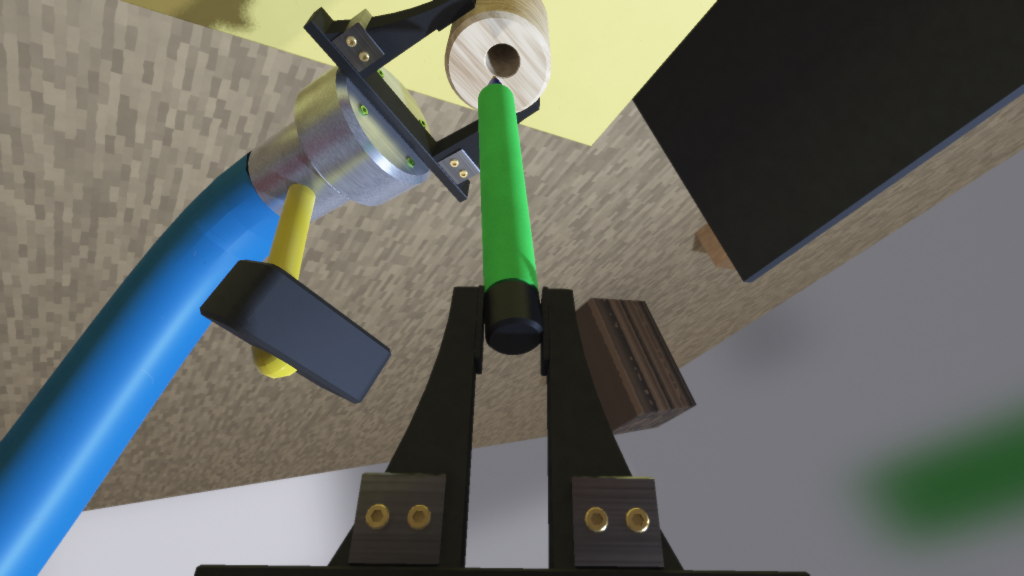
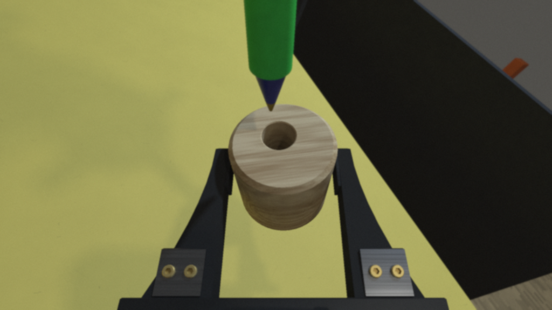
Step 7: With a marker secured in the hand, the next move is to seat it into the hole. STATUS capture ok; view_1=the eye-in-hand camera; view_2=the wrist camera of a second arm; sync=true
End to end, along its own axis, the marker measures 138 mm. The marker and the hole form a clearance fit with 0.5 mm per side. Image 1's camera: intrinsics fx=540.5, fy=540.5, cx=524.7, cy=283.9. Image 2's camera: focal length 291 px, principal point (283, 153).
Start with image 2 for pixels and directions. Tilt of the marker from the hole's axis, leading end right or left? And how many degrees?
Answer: Left, 2°

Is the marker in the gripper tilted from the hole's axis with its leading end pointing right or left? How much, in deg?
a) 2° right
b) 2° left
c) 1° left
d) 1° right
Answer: b

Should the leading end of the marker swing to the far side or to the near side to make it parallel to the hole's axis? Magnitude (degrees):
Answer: Far side, 4°

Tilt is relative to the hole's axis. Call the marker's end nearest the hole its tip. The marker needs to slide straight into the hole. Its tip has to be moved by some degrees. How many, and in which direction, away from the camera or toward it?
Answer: 4 degrees, away from the camera.

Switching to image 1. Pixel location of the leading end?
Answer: (494, 77)

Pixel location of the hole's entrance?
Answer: (502, 61)

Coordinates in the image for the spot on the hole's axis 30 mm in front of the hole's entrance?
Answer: (500, 93)

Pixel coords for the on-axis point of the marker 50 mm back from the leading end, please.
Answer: (499, 142)

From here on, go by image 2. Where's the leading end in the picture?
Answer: (270, 110)

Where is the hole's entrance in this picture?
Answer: (278, 135)

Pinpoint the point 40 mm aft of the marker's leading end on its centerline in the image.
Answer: (270, 5)

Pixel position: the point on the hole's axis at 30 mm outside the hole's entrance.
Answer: (277, 85)

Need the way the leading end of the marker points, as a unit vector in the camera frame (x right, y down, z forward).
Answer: [-0.03, 0.60, 0.80]

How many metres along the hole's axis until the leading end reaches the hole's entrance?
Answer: 0.0186 m

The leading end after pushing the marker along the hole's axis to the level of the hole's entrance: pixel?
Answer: (272, 138)

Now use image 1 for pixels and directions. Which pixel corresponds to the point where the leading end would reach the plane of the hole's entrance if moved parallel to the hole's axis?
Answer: (495, 58)

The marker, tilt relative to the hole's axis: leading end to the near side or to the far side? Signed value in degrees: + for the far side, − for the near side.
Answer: +1

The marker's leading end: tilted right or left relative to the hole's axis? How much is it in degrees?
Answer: Left, 4°
